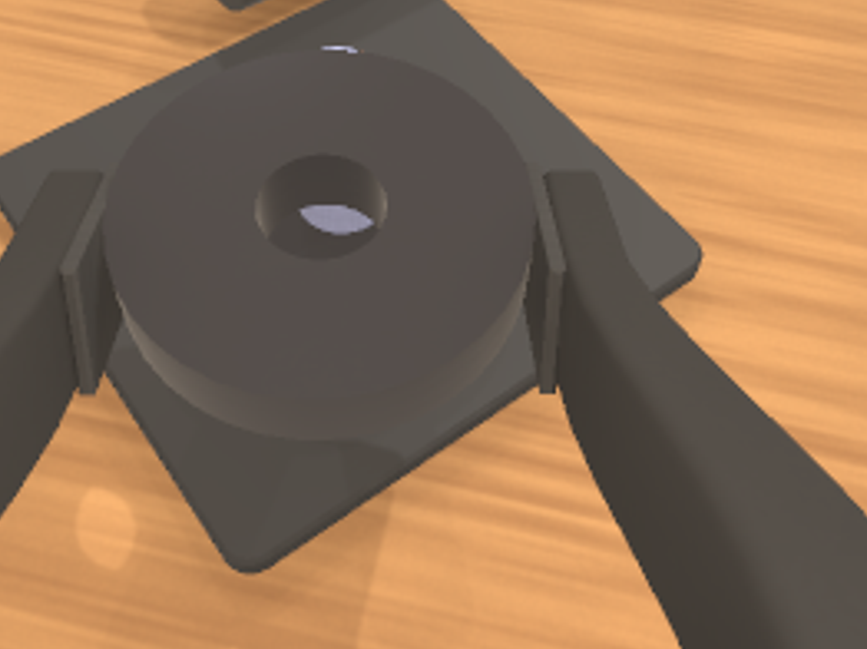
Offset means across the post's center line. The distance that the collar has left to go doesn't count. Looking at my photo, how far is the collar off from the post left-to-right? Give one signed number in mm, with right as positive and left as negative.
-2.3 mm
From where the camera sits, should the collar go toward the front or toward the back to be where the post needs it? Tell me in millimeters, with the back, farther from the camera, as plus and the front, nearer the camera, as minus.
+27.2 mm
